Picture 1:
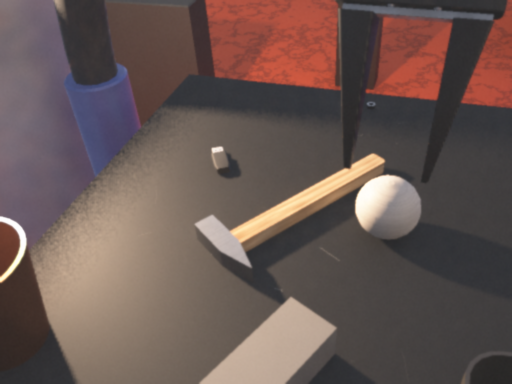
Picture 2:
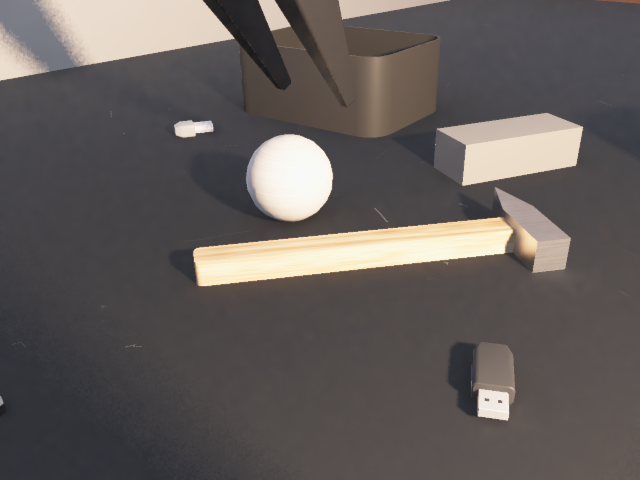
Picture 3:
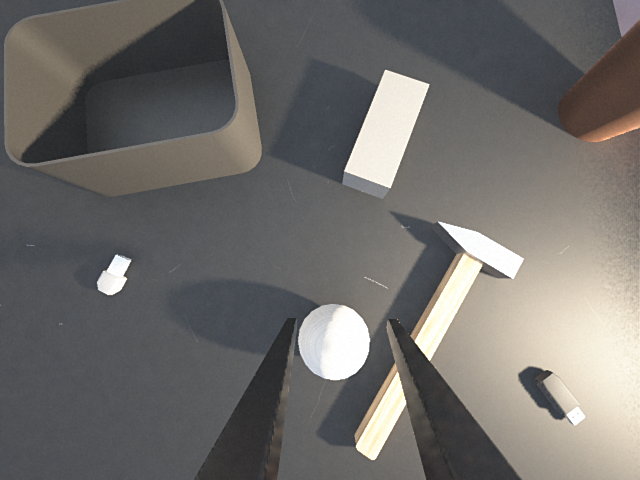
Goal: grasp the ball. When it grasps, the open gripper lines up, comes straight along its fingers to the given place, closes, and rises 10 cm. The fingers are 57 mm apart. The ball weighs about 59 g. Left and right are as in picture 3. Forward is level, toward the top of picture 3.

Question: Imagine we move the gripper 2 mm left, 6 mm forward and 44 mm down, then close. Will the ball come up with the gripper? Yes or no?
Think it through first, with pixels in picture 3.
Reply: Open fingertips: (300, 306) and (372, 306)
Their height above the table: 37 mm
Way in: clear.
The fingers overlap it by 22 mm from their tips.
They meet a corner or a slope.
That's too steep for friction to hold.
Answer: No

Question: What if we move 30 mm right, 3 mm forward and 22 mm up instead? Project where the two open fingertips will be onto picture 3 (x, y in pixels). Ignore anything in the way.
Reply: (346, 324) and (451, 325)

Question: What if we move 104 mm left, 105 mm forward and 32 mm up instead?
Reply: (115, 144) and (212, 143)

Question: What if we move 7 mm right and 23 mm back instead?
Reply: (306, 361) and (399, 362)

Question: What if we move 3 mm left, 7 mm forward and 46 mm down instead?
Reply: (298, 304) and (369, 304)

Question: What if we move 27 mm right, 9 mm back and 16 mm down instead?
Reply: (338, 332) and (421, 333)

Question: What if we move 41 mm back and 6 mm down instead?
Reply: (297, 388) and (387, 389)

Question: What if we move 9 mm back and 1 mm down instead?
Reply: (296, 336) and (386, 337)

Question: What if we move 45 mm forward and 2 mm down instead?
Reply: (298, 251) and (383, 252)
